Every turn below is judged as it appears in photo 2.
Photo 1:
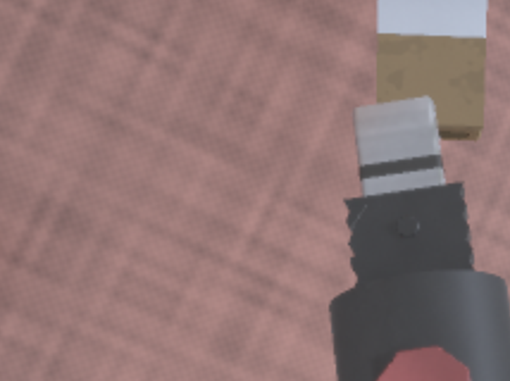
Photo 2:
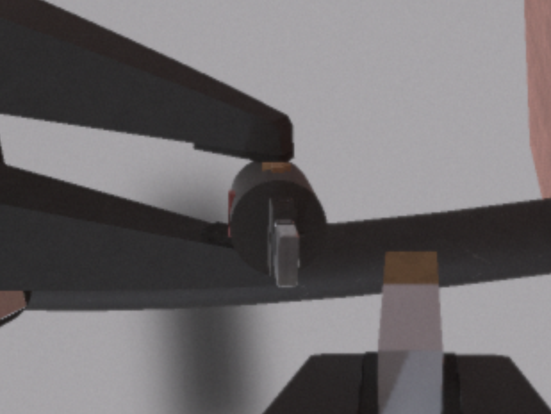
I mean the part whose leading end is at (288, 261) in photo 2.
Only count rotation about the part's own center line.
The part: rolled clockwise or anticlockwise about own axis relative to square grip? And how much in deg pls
clockwise, 4°

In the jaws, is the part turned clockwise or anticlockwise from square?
clockwise
